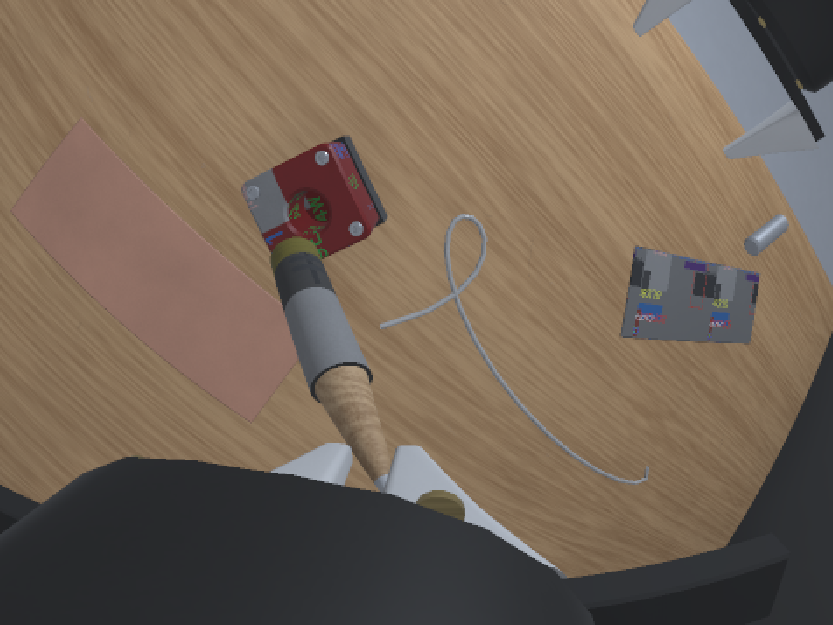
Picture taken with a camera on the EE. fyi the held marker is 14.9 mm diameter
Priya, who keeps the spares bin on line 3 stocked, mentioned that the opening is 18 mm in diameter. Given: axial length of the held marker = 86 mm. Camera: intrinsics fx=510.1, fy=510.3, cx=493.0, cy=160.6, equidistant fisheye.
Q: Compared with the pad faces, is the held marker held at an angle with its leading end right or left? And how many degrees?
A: 27° left

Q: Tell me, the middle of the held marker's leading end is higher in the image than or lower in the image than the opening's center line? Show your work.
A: Leading end at [293, 256], opening at [307, 213]
Gap along the axis ≈ 55.9 mm
Pushed straight in, it lands at [328, 224]
Its miss has a component of 11.2 px toward the bottom of the picture
Scale that way ≈ 2.45 px/mm
Offset = 11.2 / 2.45 = 4.6 mm
So: lower

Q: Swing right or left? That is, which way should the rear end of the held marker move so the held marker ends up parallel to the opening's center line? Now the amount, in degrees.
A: 23° left

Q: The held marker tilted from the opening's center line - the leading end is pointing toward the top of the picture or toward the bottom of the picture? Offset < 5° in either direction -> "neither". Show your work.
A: Leading end at [293, 256]
50 mm back along its center line: [340, 381]
If it were straight, that would be at [235, 311]
The difference has a component of 82.5 px toward the bottom of the picture
At about 4.23 px/mm, that's 82.5 / 4.23 = 19.5 mm
Its rear end leans asin(19.5 / 50) = 23° that way, so its leading end points toward the top of the picture
So: up

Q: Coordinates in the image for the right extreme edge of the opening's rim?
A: [329, 213]

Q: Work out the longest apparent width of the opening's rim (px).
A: 44

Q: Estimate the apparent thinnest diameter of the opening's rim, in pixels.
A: 42

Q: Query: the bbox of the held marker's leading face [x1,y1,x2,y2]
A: [273, 238, 314, 273]

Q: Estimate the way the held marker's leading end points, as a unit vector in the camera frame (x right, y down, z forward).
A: [-0.50, -0.43, 0.75]

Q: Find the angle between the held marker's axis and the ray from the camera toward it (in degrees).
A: 37

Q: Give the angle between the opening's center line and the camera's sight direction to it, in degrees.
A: 16

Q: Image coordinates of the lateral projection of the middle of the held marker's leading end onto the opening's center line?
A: [266, 240]
